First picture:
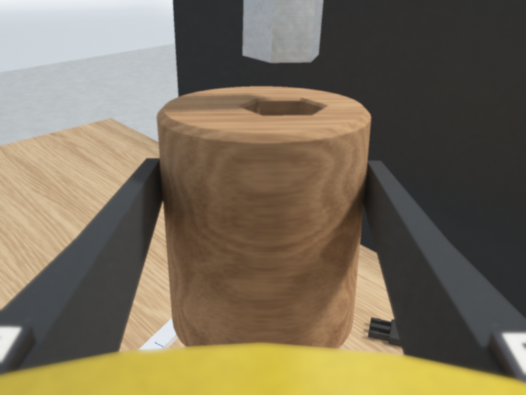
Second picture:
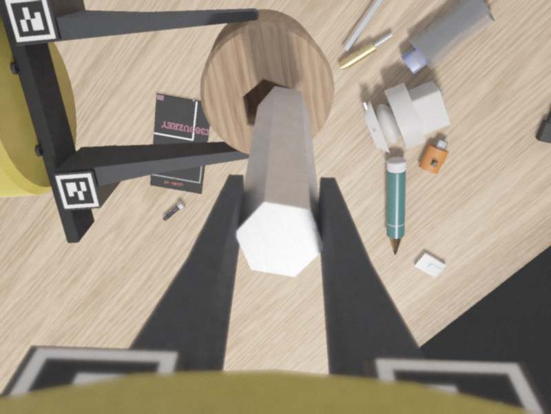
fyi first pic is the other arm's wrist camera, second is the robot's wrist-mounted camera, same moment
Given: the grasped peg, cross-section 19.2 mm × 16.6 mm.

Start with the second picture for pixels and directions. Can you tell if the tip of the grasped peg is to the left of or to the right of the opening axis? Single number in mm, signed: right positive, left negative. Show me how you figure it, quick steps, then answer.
Leading end at (283, 110), opening at (268, 106)
Gap along the axis ≈ 11.3 mm
Pushed straight in, it lands at (282, 103)
Its miss has a component of 13.8 px right
Scale that way ≈ 2.61 px/mm
Offset = 13.8 / 2.61 = 5.3 mm
=> 5.3

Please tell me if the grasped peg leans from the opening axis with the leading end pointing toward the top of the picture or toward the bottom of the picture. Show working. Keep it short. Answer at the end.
Leading end at (283, 110)
50 mm back along its center line: (282, 163)
If it were straight, that would be at (294, 156)
The difference has a component of 7.0 px toward the bottom of the picture
At about 3.37 px/mm, that's 7.0 / 3.37 = 2.1 mm
Its tail end leans asin(2.1 / 50) = 2° that way, so its leading end points toward the top of the picture
=> Up

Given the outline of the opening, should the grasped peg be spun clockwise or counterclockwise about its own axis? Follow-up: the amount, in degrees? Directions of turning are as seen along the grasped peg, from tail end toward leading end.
10° clockwise

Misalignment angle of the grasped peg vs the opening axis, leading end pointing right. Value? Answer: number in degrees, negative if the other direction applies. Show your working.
Leading end at (283, 110)
50 mm back along its center line: (282, 163)
If it were straight, that would be at (294, 156)
The difference has a component of 11.6 px left
At about 3.56 px/mm, that's 11.6 / 3.56 = 3.3 mm
Its tail end leans asin(3.3 / 50) = 4° that way, so its leading end points right
=> 4

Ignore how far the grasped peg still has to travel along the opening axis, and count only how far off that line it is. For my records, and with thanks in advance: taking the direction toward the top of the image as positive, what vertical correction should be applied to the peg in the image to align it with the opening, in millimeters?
-1.1 mm
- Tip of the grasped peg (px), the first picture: (281, 54)
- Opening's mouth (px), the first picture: (283, 105)
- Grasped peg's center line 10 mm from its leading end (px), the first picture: (283, 11)
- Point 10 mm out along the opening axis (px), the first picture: (284, 63)
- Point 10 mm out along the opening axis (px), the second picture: (269, 113)
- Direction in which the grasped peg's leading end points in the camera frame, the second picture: [0.02, -0.45, 0.89]
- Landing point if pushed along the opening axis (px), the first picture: (280, 101)

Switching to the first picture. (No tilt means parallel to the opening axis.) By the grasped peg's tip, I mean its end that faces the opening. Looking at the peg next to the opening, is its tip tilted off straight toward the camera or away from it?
Its tip is tilted off away from the camera.

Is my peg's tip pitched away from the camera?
Yes.

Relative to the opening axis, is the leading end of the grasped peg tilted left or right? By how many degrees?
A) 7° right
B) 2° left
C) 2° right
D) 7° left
B

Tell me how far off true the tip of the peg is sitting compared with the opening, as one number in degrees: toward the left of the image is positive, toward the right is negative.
2°
